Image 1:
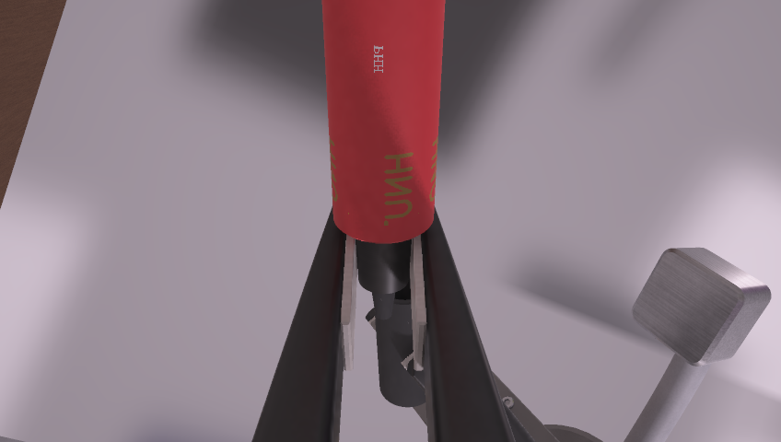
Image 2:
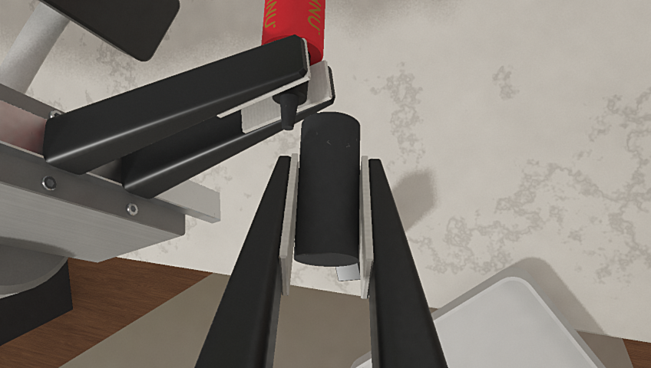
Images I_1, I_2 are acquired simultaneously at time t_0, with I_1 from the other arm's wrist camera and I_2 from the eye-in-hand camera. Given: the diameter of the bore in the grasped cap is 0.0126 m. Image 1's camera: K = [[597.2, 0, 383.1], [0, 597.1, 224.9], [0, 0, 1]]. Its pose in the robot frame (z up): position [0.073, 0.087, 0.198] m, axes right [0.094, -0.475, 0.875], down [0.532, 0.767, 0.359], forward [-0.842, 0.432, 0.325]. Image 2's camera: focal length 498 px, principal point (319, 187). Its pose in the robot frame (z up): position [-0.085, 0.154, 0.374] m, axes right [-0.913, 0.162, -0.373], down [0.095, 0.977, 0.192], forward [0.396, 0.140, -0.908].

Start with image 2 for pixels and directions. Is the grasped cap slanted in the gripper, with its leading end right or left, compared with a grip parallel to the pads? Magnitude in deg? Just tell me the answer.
0 deg
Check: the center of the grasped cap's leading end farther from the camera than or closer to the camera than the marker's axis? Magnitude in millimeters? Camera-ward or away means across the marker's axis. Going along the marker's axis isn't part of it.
13 mm closer
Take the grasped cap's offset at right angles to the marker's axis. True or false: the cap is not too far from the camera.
True
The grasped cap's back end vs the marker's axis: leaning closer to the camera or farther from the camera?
closer
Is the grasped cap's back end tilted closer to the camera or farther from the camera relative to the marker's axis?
closer
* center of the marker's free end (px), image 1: (383, 314)
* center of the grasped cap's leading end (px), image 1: (404, 282)
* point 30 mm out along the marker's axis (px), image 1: (383, 411)
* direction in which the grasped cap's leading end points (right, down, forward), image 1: [-0.04, -0.83, -0.55]
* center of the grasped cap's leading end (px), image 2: (330, 125)
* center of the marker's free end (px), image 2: (287, 128)
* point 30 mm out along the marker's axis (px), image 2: (281, 230)
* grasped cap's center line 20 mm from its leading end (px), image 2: (328, 198)
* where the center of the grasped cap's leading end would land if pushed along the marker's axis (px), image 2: (331, 109)
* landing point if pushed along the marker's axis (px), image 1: (405, 266)
